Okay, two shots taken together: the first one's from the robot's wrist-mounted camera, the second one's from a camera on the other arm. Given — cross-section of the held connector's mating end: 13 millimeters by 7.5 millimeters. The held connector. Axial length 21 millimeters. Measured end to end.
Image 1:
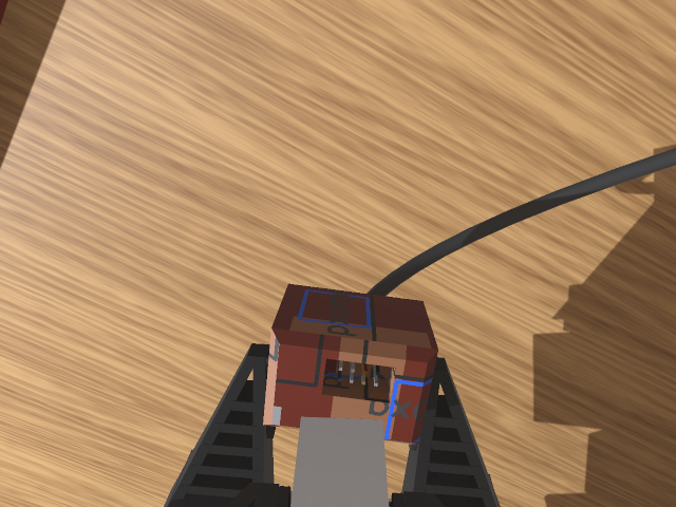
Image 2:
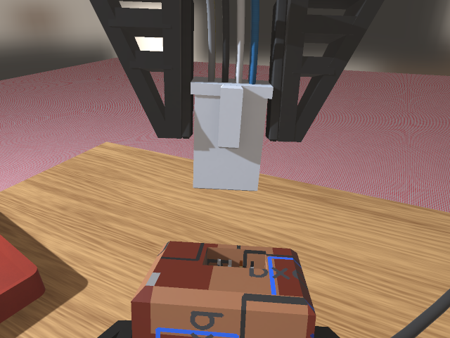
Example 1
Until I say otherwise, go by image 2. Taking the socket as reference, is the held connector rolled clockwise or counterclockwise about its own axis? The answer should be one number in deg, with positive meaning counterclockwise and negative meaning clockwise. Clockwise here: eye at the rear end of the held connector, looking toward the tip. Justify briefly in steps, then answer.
Across its tip, its midline runs from (194, 180) to (255, 183)
Matched to the socket, that would run from (194, 179) to (255, 185)
So it's rolled about 5° counterclockwise
Answer: 5
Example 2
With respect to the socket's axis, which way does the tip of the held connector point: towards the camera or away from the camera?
Away
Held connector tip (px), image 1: (341, 433)
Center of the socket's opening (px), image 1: (358, 381)
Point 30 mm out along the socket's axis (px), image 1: (357, 503)
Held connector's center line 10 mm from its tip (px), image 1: (339, 489)
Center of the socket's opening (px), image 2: (235, 257)
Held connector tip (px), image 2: (225, 182)
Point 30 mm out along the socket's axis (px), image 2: (241, 120)
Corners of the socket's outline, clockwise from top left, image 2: (207, 247), (265, 250), (267, 269), (202, 264)
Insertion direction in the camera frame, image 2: [-0.03, 0.97, 0.22]
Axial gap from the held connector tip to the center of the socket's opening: 16.9 mm
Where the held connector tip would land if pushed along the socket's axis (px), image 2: (222, 255)
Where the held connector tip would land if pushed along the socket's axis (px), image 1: (344, 376)
